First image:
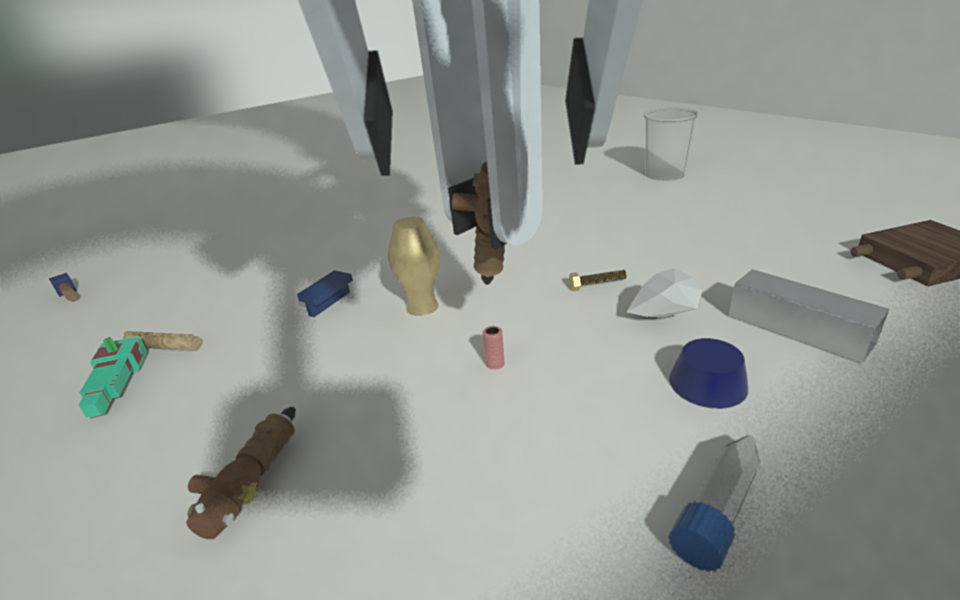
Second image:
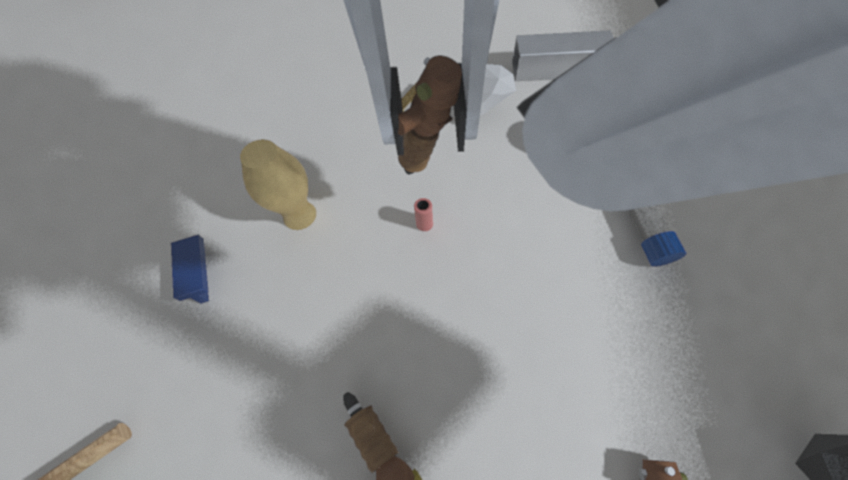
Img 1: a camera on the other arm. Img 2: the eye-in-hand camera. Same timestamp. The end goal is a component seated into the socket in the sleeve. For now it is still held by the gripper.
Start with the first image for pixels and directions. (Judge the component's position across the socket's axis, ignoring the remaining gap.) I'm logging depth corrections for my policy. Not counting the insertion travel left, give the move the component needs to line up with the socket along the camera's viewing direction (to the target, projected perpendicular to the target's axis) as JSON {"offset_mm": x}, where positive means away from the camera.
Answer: {"offset_mm": -6.6}

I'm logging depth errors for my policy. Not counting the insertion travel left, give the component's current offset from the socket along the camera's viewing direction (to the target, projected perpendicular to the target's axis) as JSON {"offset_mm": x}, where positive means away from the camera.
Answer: {"offset_mm": 6.6}

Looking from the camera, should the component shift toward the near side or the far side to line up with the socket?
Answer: Near side

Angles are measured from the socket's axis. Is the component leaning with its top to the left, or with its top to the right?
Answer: Top to the right

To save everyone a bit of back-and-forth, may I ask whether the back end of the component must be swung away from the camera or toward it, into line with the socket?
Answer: Away

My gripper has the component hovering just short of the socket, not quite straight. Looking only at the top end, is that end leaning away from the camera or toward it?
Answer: Toward the camera.
